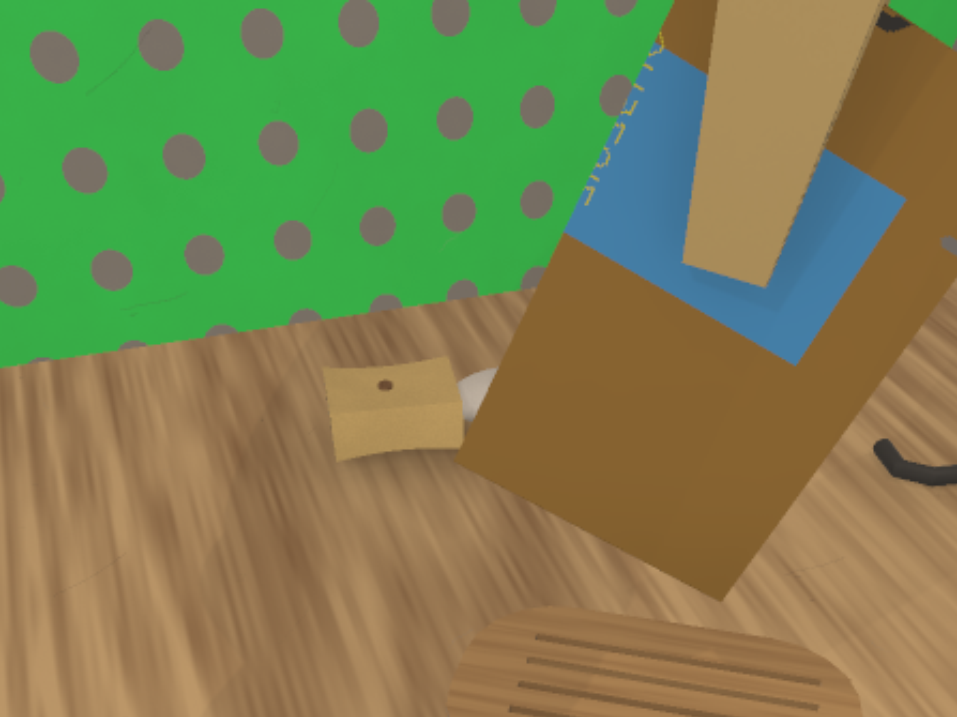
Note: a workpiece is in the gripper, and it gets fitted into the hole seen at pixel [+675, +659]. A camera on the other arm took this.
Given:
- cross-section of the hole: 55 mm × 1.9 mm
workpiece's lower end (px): (590,533)
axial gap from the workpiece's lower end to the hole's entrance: 25.4 mm
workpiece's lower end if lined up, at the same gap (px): (689,549)
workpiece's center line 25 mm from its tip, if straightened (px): (596,403)
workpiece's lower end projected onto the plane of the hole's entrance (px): (585,642)

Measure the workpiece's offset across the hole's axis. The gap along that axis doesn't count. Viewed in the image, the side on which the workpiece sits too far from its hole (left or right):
Left

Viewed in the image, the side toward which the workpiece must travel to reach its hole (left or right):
Right

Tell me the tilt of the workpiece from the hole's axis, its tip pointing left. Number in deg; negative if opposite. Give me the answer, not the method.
25

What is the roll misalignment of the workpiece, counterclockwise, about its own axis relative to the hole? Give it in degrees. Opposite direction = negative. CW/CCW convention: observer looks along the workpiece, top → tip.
4

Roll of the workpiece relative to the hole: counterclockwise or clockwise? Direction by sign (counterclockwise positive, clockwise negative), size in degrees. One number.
4

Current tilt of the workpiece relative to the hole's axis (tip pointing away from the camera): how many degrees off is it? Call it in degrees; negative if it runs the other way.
-7

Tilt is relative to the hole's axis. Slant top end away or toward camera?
toward

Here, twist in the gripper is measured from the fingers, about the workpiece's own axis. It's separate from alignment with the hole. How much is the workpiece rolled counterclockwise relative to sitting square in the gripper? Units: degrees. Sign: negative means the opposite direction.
10

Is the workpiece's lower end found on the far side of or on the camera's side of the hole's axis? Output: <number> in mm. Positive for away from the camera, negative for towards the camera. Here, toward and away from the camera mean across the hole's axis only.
2.8
